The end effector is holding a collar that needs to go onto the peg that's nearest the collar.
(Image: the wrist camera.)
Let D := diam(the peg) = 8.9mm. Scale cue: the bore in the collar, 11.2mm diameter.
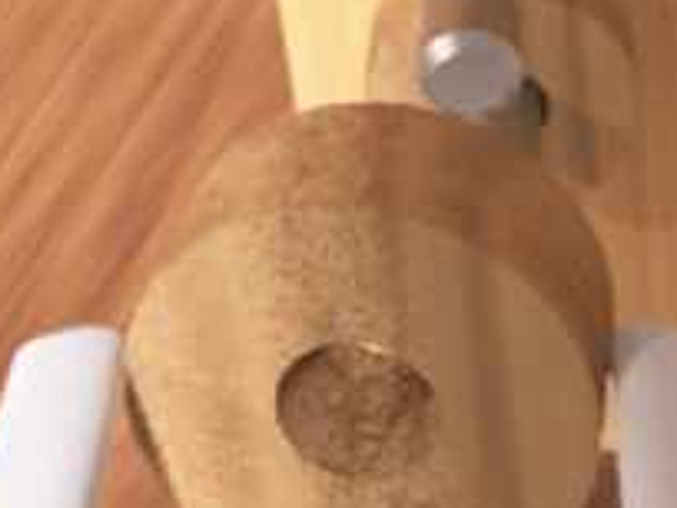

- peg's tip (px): (470, 82)
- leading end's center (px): (393, 291)
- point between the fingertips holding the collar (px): (369, 350)
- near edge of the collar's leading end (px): (399, 100)
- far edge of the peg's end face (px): (469, 114)
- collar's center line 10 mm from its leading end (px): (365, 387)
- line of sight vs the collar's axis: 39.5°
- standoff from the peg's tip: 24.7 mm
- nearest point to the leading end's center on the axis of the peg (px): (470, 291)
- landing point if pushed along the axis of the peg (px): (404, 81)
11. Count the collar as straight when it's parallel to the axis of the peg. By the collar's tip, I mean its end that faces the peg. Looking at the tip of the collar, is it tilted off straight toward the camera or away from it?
Away
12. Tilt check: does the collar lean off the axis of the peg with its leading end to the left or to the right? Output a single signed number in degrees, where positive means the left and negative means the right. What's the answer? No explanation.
-8.7
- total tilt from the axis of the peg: 9.7°
